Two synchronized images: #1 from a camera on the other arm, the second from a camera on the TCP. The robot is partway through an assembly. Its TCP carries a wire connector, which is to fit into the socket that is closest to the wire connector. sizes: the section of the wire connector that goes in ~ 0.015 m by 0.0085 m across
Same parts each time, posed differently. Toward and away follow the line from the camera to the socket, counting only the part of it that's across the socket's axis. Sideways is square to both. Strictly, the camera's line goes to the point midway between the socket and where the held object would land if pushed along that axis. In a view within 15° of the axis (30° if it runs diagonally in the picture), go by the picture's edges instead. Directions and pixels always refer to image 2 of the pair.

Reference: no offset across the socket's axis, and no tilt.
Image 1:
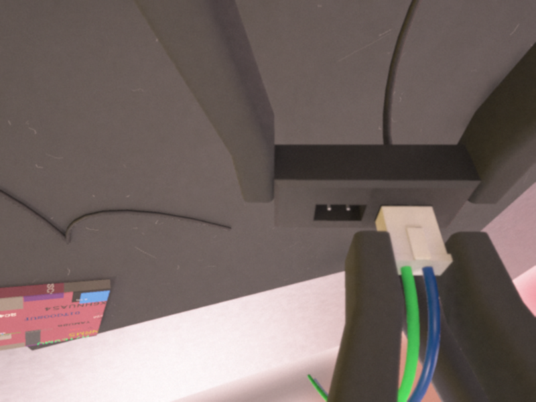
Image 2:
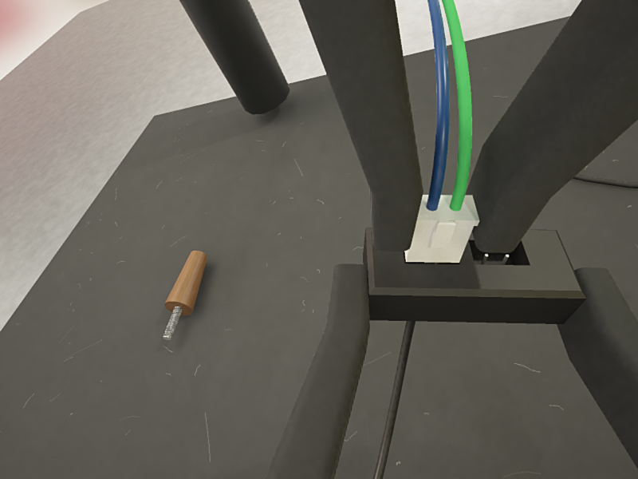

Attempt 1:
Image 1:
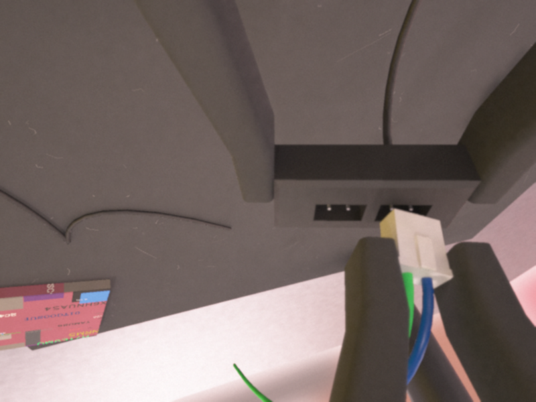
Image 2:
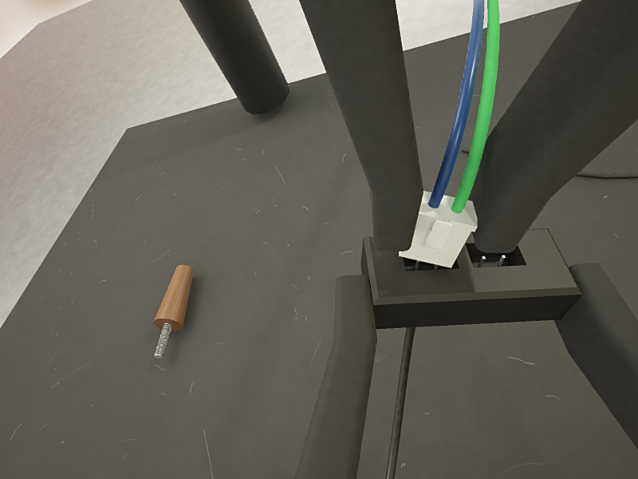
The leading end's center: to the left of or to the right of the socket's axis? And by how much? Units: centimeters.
0.2 cm left
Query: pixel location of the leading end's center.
(425, 251)

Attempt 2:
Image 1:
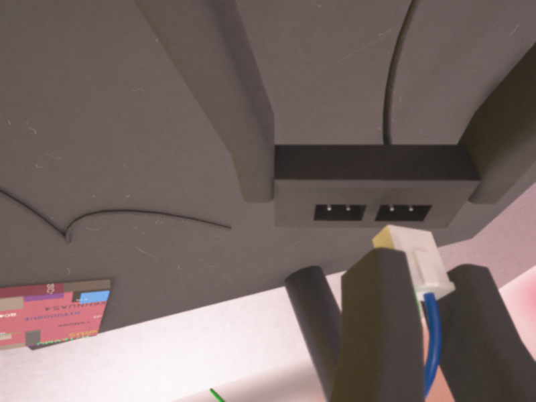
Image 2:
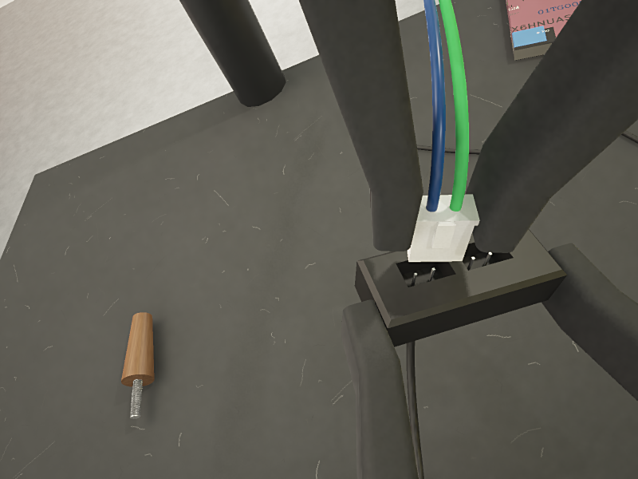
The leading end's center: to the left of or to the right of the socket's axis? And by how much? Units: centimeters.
0.0 cm
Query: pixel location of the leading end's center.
(433, 250)

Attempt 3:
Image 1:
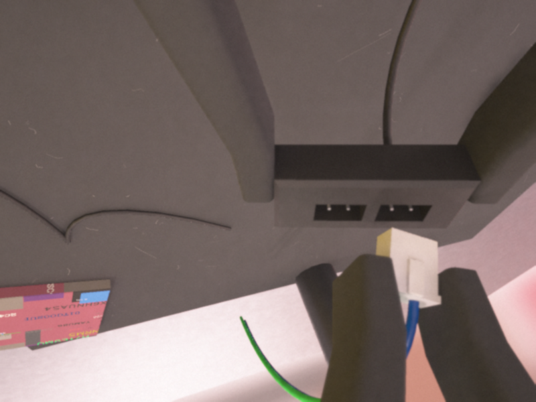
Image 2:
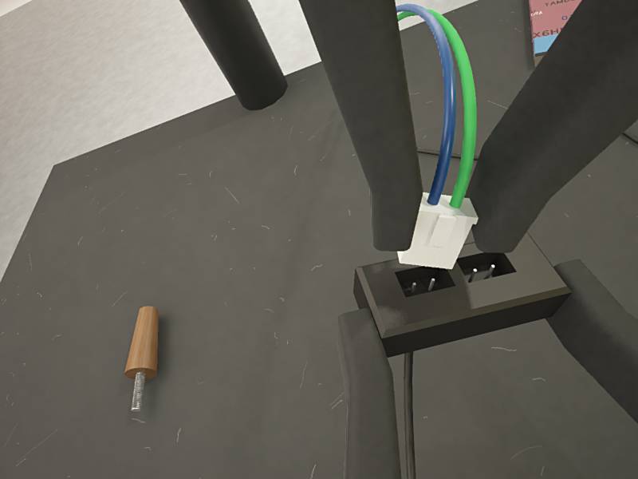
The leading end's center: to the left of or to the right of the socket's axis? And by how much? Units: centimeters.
0.2 cm left
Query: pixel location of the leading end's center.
(423, 256)

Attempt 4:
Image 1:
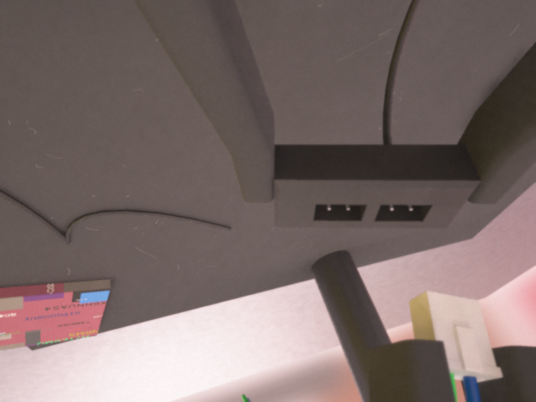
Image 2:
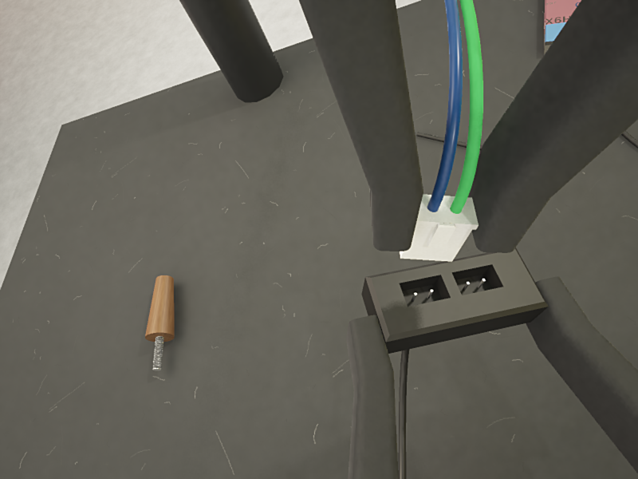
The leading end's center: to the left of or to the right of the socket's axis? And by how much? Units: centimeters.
0.6 cm left
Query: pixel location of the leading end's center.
(424, 248)

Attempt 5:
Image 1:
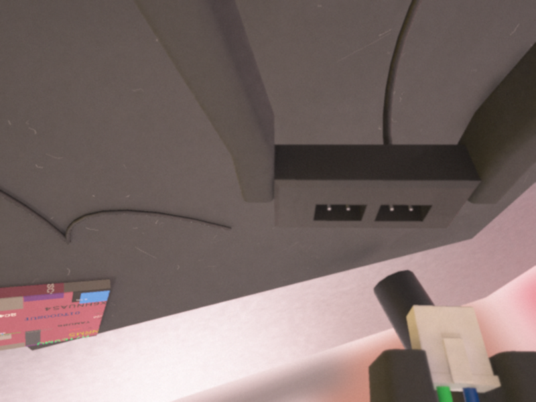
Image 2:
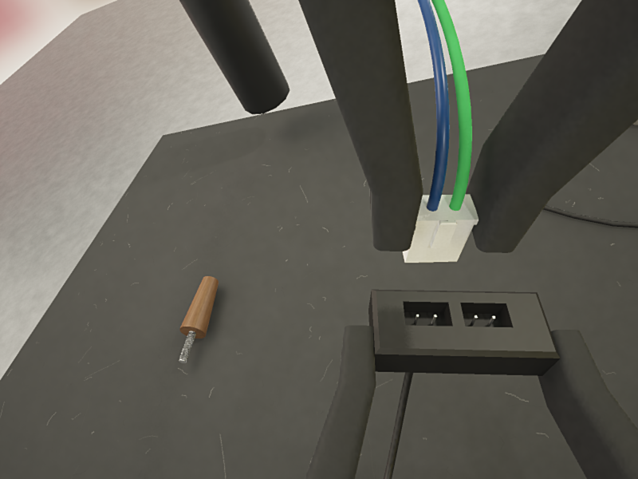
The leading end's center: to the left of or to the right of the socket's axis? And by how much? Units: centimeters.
0.6 cm left
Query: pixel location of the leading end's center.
(427, 250)
